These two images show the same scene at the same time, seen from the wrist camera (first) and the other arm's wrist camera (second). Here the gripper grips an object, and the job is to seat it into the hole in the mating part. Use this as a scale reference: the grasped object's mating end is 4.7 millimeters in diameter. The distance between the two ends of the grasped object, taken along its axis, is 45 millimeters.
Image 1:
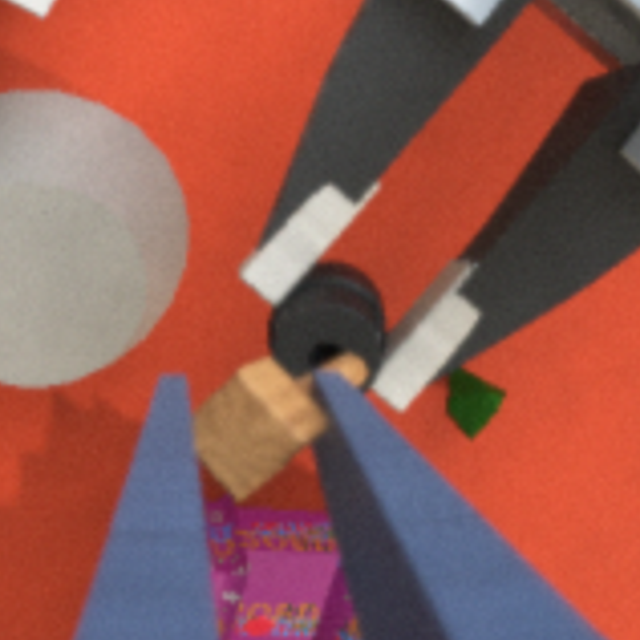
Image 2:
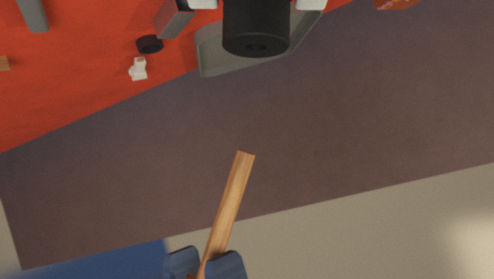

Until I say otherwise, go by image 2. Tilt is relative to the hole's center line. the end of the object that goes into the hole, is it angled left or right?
right
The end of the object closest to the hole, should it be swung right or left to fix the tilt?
It should be swung left.
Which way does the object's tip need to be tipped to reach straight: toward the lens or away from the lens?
Away from the lens, by 4°.
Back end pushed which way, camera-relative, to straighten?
Toward the camera.
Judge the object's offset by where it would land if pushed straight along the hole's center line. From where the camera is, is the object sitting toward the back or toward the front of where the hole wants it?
front
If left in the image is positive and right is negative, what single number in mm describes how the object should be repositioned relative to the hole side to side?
-1.9 mm
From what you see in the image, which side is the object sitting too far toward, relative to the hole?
The left
